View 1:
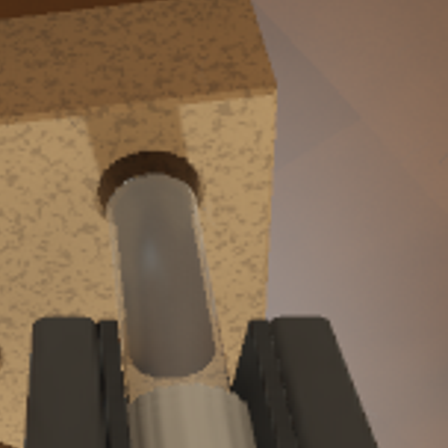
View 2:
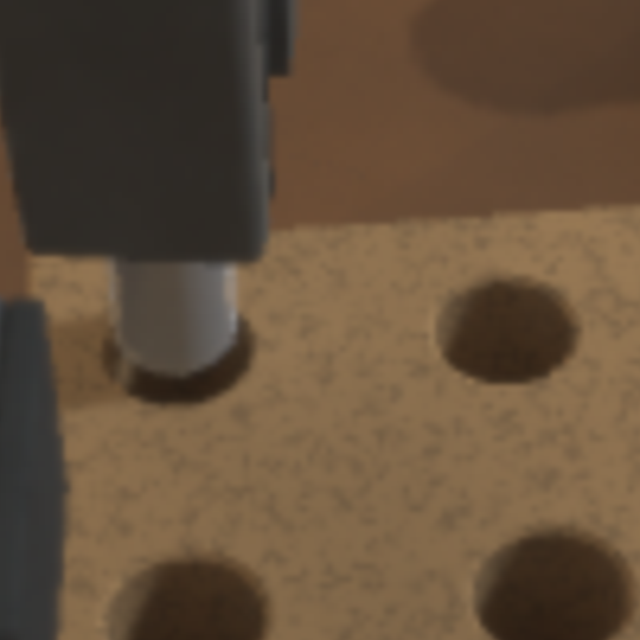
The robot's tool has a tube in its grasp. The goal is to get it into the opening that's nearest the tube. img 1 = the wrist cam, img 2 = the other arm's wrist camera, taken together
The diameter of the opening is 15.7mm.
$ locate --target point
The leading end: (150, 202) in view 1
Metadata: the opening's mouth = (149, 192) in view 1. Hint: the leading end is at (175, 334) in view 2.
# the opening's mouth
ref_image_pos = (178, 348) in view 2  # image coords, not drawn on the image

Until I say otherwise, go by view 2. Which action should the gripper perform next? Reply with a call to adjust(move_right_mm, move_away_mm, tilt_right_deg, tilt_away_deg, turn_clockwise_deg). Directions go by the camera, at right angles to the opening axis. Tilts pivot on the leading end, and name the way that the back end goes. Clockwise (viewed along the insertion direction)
adjust(0.1, -0.1, 0, 0, 0)
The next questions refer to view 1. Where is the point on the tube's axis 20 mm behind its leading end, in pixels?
(165, 304)
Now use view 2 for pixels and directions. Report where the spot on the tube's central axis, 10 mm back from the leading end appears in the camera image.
(169, 270)
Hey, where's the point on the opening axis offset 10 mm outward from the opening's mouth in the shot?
(172, 285)
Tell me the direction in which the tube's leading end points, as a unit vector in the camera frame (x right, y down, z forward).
[0.04, 0.77, 0.63]
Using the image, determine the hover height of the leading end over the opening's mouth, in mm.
2.3
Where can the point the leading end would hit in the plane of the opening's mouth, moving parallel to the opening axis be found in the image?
(177, 348)
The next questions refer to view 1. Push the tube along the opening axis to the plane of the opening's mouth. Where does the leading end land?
(149, 191)
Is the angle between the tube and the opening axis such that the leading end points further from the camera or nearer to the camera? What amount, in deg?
0 deg
